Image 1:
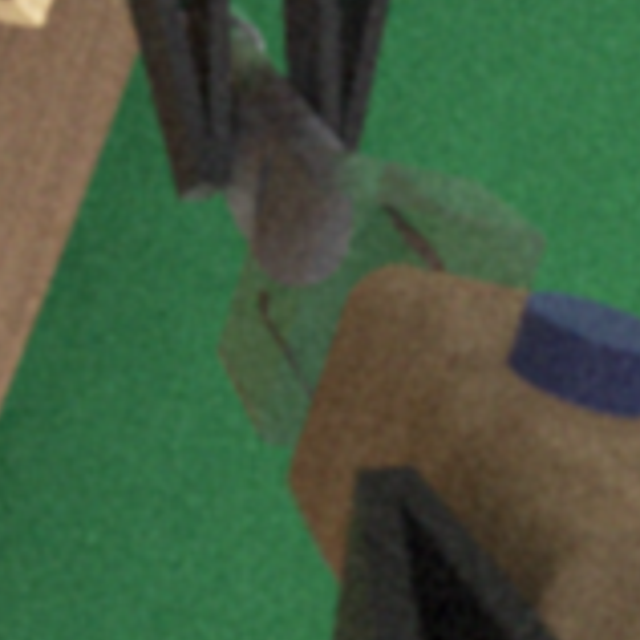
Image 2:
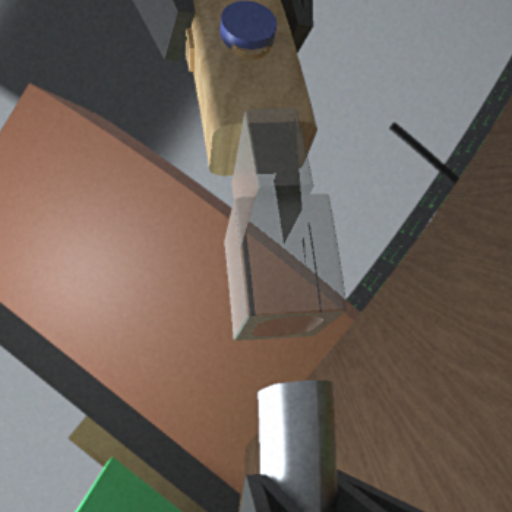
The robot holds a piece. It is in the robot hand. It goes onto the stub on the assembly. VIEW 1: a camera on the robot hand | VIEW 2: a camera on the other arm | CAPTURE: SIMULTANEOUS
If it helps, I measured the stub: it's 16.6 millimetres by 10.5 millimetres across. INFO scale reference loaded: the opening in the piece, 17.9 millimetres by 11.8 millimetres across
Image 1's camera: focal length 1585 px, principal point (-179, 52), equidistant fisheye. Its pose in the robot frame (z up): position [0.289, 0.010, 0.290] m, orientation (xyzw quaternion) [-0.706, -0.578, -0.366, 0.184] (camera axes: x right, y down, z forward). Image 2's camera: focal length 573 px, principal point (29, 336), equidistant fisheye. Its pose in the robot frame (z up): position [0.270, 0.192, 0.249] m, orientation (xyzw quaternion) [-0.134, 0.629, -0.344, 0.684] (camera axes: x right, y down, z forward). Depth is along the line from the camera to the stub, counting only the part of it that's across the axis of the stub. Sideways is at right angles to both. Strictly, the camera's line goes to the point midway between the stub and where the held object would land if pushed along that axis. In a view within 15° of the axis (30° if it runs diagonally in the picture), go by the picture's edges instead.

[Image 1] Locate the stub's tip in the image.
(303, 212)

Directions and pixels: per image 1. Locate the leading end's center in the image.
(326, 264)

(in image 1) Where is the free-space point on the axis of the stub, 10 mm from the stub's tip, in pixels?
(325, 245)

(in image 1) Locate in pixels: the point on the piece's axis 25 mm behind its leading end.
(400, 360)

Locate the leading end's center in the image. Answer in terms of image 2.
(285, 327)

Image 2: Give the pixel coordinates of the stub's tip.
(294, 387)

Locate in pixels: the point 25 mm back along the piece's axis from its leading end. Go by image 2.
(269, 195)

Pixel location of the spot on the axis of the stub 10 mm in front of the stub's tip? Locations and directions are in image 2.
(290, 329)

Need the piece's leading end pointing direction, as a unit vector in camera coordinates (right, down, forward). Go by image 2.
[0.01, 0.98, -0.19]

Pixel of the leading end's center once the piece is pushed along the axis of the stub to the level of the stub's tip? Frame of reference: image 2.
(290, 389)

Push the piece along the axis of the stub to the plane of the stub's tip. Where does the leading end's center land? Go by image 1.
(303, 227)

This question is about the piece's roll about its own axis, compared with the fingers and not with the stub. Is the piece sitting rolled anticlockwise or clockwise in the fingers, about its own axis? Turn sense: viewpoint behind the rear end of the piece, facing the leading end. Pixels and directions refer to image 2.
clockwise

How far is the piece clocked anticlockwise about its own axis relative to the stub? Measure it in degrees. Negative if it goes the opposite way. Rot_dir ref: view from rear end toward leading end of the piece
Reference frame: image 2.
-12

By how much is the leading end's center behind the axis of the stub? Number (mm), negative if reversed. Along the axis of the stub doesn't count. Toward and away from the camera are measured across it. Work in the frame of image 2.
1.4

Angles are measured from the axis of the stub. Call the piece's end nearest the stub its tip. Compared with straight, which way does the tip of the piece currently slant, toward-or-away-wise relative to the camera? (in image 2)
Away from the camera

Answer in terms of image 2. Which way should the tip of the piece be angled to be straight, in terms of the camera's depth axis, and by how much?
Toward the camera, 3°
